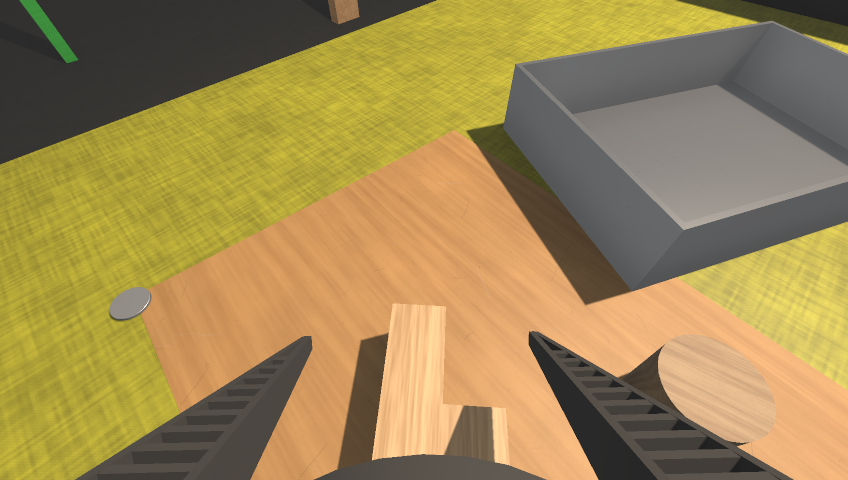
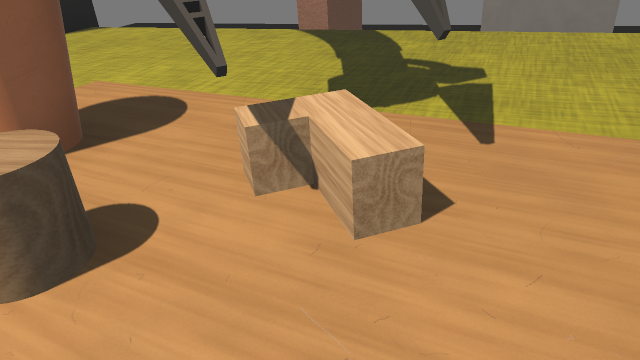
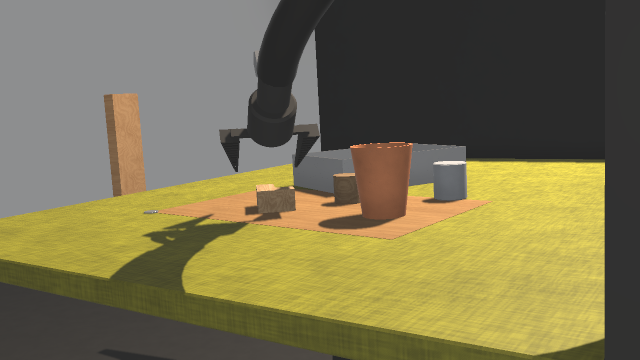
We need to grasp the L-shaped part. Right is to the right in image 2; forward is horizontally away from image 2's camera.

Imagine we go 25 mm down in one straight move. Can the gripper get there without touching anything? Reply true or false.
true
